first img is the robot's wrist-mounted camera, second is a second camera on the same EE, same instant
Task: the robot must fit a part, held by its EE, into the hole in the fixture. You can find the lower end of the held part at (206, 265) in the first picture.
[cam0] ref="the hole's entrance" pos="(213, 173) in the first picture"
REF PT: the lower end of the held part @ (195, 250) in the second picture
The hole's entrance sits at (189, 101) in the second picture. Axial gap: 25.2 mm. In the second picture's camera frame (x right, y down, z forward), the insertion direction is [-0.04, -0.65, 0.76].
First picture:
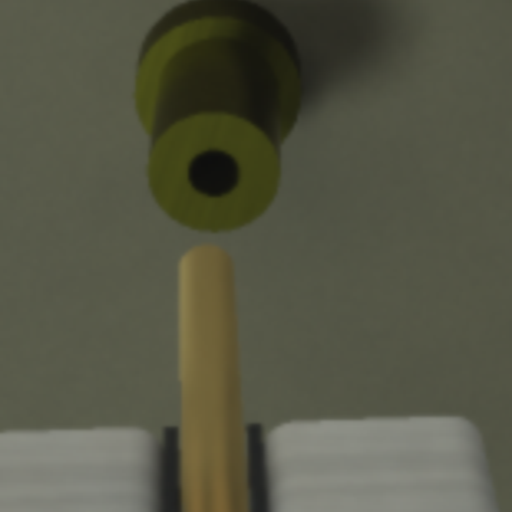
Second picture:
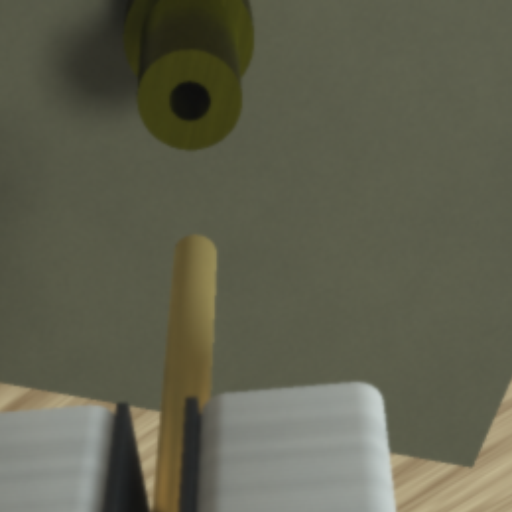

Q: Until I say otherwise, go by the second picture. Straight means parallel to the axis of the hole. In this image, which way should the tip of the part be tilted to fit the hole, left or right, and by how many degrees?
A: Left, 2.3 degrees
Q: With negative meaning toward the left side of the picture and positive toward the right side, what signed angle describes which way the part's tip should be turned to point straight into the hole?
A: -2.3°
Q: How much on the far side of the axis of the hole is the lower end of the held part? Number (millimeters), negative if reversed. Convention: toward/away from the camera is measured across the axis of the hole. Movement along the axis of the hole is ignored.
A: +4
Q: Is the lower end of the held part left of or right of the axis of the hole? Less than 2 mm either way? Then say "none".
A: none
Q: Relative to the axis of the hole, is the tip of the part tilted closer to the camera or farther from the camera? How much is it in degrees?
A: 0.4 deg closer
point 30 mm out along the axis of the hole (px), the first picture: (204, 343)
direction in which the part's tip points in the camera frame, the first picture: [-0.02, -0.45, 0.89]
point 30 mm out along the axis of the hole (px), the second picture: (191, 236)
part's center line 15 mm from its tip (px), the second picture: (190, 335)
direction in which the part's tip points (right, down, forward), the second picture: [0.00, -0.66, 0.75]
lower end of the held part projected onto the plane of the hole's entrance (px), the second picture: (193, 137)
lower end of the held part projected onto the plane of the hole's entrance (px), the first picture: (214, 129)
